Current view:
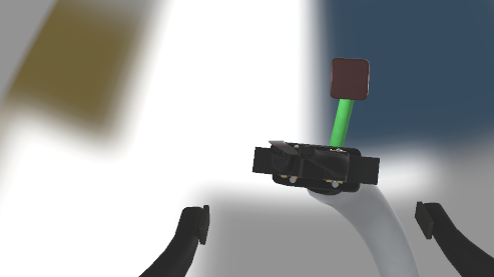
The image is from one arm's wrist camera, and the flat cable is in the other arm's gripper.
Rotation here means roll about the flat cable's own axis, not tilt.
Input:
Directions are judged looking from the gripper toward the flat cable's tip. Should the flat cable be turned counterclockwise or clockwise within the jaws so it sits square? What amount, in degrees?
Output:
Counterclockwise, 4°
